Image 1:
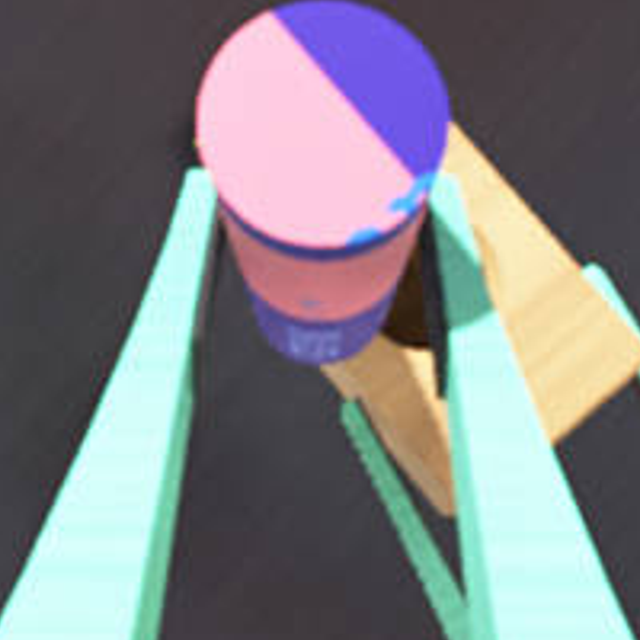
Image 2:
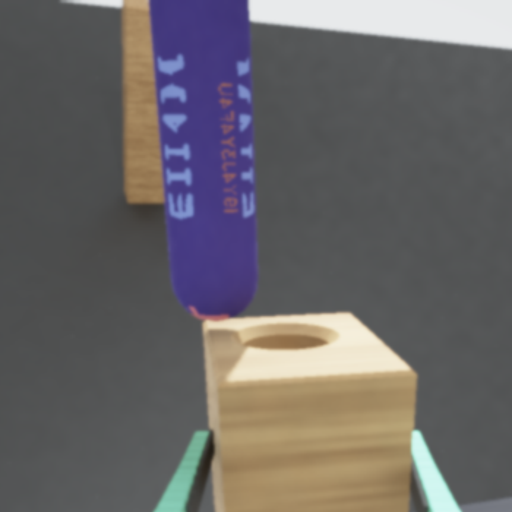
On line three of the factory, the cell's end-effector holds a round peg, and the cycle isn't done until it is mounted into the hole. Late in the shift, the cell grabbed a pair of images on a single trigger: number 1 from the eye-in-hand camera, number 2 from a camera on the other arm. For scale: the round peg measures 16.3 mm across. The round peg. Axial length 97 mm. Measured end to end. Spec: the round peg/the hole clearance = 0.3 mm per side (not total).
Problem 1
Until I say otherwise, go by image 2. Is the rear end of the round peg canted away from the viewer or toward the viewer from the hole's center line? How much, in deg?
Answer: 0°

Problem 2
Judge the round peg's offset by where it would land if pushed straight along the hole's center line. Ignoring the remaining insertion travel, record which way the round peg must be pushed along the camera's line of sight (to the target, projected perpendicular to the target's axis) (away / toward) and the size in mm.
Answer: Toward, 5.0 mm

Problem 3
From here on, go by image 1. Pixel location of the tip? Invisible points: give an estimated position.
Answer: (320, 306)

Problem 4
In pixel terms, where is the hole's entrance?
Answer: (425, 285)

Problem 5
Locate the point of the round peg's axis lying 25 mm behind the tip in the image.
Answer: (321, 278)

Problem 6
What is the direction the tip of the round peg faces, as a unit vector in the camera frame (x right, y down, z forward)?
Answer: [0.00, 0.22, 0.98]

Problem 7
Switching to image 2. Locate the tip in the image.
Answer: (217, 319)

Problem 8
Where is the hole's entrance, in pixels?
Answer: (285, 335)

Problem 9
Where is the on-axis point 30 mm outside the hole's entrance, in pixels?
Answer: (282, 164)

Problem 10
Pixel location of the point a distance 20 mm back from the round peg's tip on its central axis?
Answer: (211, 210)

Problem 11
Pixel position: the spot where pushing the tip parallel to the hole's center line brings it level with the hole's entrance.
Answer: (217, 330)

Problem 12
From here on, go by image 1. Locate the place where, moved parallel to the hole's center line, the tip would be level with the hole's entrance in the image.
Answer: (320, 308)
